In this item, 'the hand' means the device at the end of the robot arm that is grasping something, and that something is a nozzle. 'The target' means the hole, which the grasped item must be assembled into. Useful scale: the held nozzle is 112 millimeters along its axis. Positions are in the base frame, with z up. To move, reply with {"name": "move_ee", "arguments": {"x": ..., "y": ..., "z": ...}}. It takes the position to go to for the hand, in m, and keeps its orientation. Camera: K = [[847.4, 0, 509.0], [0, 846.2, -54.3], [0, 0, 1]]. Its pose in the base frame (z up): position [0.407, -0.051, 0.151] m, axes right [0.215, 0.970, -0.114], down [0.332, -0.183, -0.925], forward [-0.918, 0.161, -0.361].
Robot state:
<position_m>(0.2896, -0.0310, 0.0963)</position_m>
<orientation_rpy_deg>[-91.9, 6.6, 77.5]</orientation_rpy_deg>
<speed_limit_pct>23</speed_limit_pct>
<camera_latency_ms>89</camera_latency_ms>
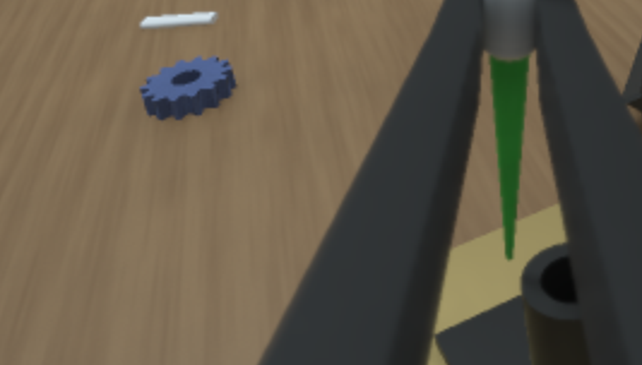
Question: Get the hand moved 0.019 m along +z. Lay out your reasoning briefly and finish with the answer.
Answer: Now at (0.2896, -0.0310, 0.0963)
Move by (0.0000, 0.0000, 0.0190)
x: 0.2896 + 0.0000 = 0.2896
y: -0.0310 + 0.0000 = -0.0310
z: 0.0963 + 0.0190 = 0.1153
Answer: {"name": "move_ee", "arguments": {"x": 0.2896, "y": -0.0310, "z": 0.1153}}
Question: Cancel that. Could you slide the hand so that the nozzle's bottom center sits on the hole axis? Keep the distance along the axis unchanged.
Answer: {"name": "move_ee", "arguments": {"x": 0.2943, "y": -0.0216, "z": 0.0963}}
